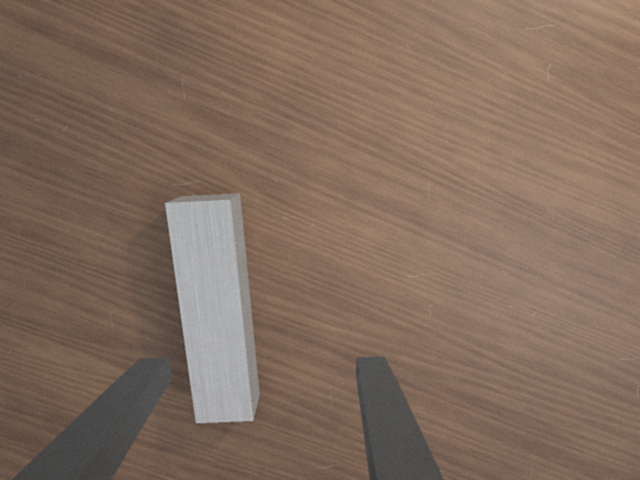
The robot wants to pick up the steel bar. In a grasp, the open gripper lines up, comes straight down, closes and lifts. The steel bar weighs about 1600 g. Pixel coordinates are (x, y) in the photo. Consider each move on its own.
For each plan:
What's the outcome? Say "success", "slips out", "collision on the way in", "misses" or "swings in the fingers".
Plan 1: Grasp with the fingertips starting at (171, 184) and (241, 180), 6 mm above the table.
misses
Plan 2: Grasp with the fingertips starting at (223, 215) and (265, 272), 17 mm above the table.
collision on the way in
